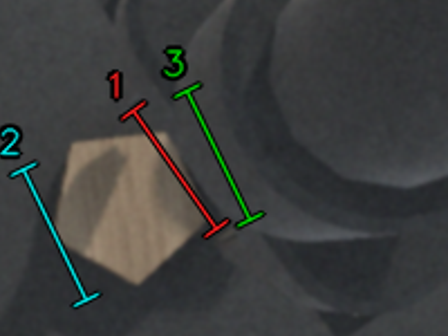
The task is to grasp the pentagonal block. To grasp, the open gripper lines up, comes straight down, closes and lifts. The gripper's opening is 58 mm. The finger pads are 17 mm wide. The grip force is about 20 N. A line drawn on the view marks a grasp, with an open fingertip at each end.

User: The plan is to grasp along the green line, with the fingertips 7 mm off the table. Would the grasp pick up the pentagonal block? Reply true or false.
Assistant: false
